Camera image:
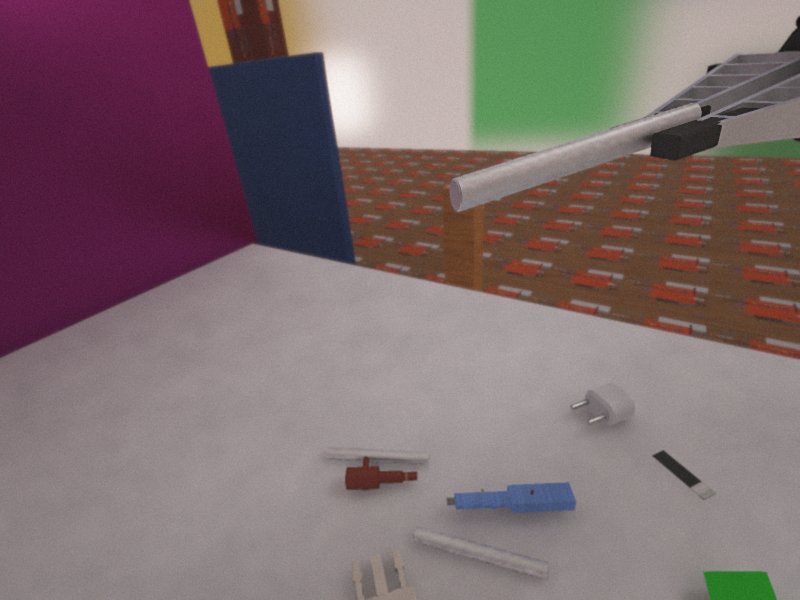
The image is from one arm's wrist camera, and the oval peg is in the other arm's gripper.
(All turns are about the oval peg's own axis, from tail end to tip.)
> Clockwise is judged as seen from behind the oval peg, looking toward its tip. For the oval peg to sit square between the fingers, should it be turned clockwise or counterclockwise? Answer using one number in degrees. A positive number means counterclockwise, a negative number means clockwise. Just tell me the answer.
-18
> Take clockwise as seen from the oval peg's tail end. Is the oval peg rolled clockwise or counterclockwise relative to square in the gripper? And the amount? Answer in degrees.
18° counterclockwise
